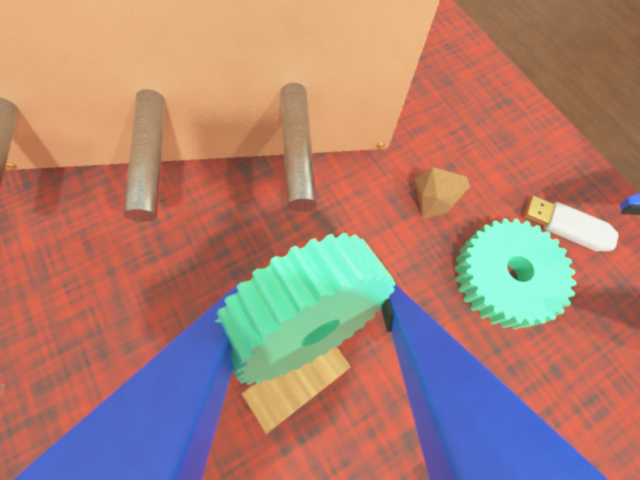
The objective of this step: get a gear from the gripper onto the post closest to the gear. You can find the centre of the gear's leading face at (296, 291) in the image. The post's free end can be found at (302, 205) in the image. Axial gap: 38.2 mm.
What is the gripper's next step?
Swing the gear's rear end 25° left and 12° away from the camera, pivoting on its leading end. Move the gear 4.3 mm right and 17.5 mm away from the camera. Then slide it straight on.
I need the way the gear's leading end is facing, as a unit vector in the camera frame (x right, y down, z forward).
[-0.51, -0.73, 0.46]
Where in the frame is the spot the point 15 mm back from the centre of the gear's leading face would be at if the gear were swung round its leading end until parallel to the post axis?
(299, 341)
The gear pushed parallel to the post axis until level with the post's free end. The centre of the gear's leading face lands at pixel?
(288, 183)
